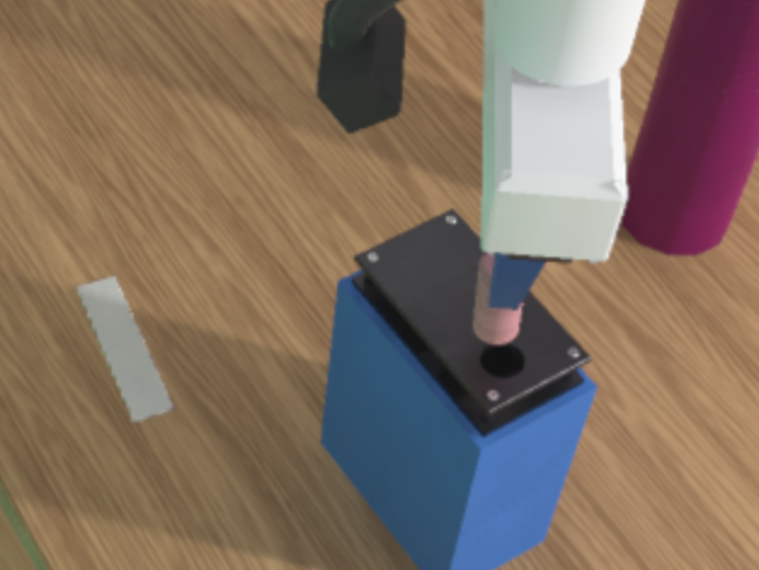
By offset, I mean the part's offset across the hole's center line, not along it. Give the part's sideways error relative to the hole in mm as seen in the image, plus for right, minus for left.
-5.7 mm
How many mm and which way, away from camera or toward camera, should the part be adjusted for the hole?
6.0 mm toward the camera.
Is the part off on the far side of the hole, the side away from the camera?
Yes
